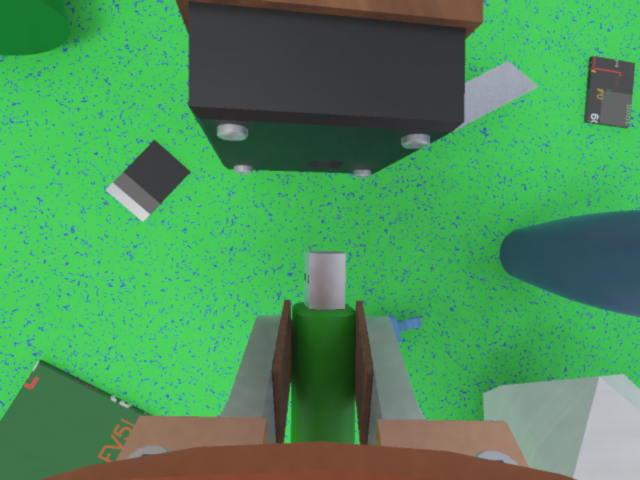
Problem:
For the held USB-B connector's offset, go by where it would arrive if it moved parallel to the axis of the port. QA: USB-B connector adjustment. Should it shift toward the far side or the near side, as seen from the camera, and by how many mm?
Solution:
Far side, 7.2 mm
